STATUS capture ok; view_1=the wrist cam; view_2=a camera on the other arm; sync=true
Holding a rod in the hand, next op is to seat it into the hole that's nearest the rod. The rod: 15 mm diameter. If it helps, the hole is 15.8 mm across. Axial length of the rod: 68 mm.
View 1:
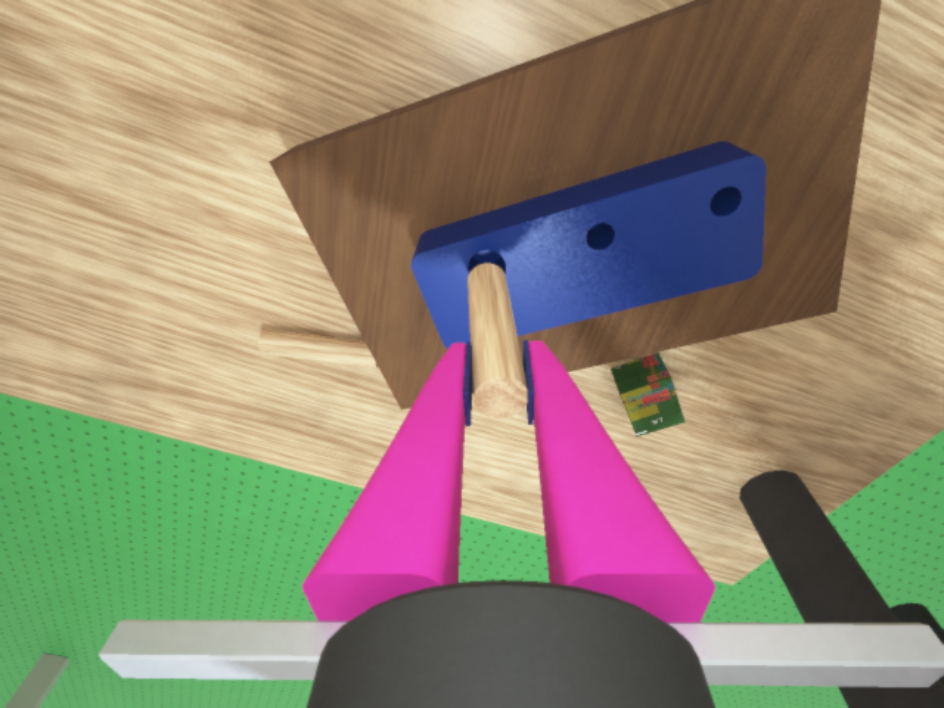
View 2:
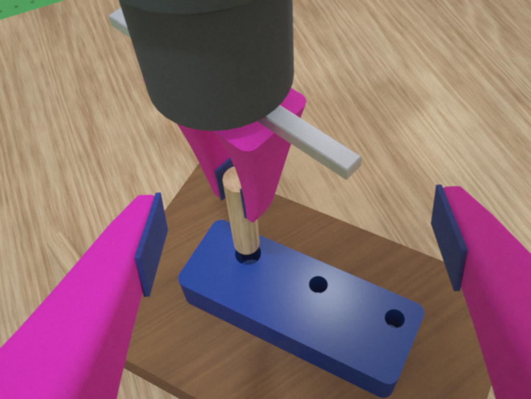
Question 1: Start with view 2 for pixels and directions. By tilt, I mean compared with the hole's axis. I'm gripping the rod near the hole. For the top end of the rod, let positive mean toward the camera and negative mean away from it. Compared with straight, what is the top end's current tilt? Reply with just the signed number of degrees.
4

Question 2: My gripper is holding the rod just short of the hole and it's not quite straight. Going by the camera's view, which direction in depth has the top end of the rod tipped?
Toward the camera
